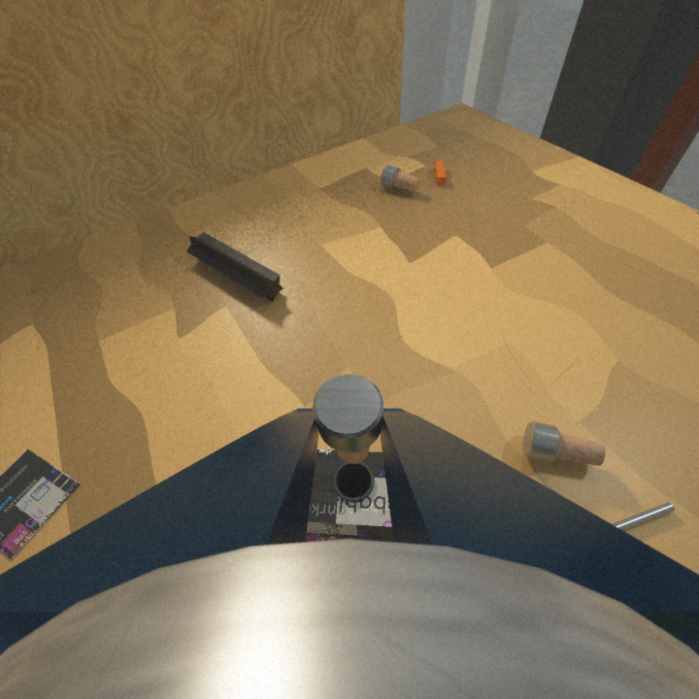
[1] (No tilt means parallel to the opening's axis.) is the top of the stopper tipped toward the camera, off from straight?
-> yes
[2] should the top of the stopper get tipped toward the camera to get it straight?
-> no
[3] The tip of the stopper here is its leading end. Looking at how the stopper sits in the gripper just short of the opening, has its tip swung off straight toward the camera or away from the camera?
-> Its tip has swung 3.5° away from the camera.
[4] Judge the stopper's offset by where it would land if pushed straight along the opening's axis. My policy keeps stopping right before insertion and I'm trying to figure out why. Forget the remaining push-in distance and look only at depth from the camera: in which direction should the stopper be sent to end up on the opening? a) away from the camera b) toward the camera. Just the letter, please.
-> a
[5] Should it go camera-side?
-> No.
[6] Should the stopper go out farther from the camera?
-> Yes
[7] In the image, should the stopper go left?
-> Yes
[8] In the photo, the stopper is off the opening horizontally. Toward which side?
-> The right side
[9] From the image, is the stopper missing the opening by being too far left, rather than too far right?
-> No
